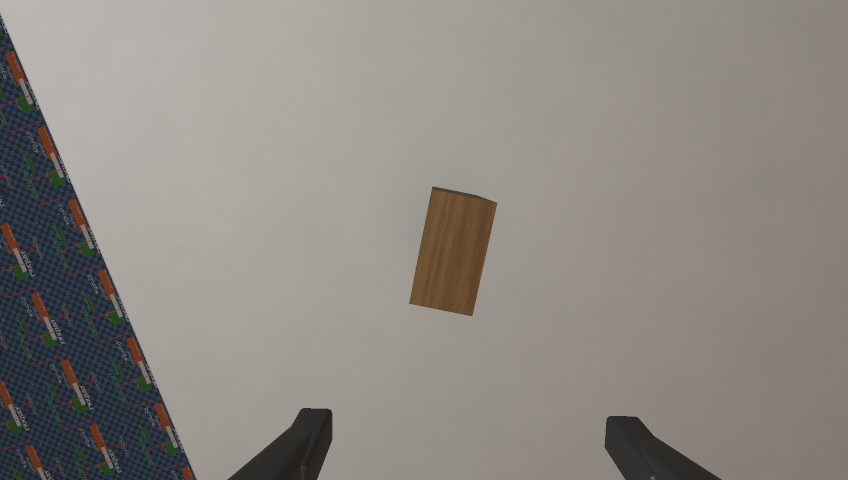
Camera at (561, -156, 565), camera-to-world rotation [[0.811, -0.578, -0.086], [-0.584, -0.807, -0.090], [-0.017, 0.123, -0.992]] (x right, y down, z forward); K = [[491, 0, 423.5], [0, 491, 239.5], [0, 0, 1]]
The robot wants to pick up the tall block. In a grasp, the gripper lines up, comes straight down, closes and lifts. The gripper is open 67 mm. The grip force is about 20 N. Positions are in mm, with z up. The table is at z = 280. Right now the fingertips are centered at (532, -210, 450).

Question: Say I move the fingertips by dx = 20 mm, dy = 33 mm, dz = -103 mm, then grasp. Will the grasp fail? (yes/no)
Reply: no

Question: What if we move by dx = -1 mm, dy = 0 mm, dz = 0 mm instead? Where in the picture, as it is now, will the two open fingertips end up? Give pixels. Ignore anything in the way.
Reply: (328, 429) and (600, 436)

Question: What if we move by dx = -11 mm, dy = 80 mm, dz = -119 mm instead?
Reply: (264, 183) and (405, 186)

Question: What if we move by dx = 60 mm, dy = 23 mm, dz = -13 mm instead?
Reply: (472, 205) and (732, 210)

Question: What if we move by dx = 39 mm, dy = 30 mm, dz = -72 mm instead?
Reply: (404, 214) and (582, 217)

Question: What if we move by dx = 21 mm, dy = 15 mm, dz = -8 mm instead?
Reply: (368, 319) and (630, 325)

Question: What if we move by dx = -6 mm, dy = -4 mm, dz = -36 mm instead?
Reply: (346, 390) and (555, 395)

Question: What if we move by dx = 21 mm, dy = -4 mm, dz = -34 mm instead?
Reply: (416, 344) and (631, 349)

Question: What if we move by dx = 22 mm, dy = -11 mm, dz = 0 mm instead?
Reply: (432, 412) and (706, 419)
